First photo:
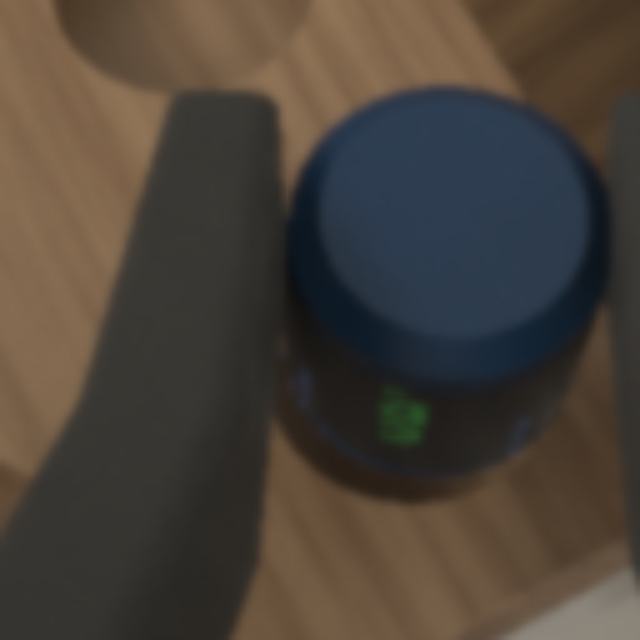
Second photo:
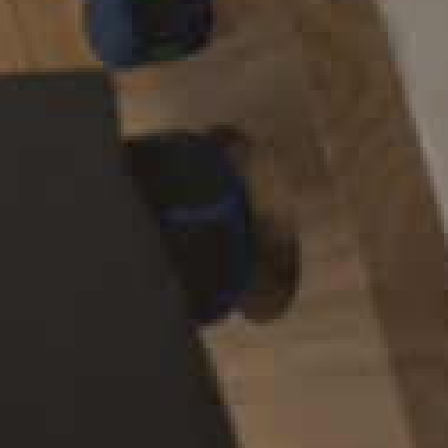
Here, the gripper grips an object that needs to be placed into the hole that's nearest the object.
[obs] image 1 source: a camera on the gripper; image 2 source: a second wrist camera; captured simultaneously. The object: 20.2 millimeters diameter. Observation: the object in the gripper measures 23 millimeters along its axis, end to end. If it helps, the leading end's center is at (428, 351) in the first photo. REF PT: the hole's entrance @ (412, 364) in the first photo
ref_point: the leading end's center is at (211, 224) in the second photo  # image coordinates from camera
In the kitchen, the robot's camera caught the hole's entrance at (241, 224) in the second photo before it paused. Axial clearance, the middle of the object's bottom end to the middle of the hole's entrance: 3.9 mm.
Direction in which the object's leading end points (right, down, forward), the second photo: [0.90, -0.17, 0.39]
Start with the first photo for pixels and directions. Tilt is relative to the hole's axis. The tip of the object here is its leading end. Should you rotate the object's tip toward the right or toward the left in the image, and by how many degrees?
Toward the right, 4°
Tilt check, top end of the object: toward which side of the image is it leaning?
Right
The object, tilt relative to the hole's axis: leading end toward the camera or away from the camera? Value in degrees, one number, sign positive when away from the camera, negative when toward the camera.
-2
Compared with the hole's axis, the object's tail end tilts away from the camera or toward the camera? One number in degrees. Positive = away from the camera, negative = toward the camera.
2
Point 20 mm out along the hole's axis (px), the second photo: (72, 272)
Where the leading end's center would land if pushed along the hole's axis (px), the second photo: (243, 215)
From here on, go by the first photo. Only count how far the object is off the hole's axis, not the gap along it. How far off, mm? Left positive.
-1.2 mm
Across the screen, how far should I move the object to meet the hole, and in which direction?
1.2 mm to the left
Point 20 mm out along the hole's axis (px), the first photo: (408, 264)
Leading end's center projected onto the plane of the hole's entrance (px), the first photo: (429, 369)
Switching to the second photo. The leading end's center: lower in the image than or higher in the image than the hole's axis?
Higher
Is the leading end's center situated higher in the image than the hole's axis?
Yes
